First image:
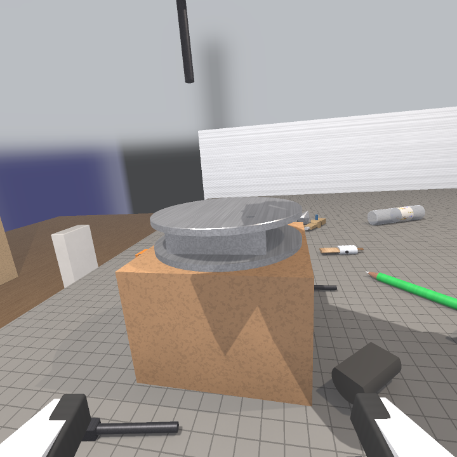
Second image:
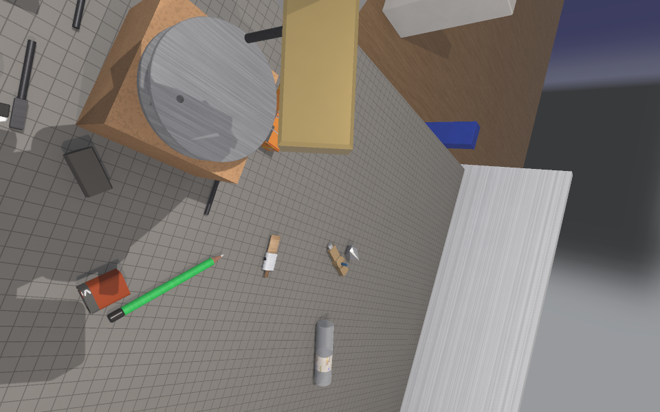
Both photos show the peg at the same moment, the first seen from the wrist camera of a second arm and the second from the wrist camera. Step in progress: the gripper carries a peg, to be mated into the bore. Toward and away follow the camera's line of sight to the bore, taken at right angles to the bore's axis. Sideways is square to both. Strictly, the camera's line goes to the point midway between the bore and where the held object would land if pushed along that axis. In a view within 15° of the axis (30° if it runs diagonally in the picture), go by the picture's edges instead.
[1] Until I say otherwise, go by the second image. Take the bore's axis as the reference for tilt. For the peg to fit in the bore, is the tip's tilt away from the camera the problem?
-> No
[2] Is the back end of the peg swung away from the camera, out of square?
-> Yes
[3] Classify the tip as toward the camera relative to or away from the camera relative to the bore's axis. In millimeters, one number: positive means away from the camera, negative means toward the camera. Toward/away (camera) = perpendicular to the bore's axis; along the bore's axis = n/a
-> 12.1
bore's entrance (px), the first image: (250, 216)
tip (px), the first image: (189, 81)
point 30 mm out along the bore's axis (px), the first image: (247, 156)
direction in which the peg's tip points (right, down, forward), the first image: [0.10, 0.99, 0.13]
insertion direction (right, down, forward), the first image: [0.07, 0.96, 0.26]
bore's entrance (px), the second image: (180, 98)
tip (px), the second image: (247, 38)
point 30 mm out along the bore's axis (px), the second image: (204, 95)
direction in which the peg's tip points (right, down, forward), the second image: [-0.82, -0.13, 0.56]
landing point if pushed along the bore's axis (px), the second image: (185, 57)
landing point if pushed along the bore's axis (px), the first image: (203, 220)
